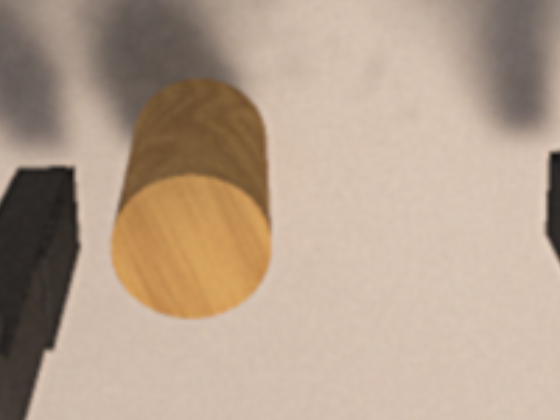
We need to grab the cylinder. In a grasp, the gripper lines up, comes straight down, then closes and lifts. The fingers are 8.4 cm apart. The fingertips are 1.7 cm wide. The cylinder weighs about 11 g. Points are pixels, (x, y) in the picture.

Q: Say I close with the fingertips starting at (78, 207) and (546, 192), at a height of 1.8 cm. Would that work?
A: Yes
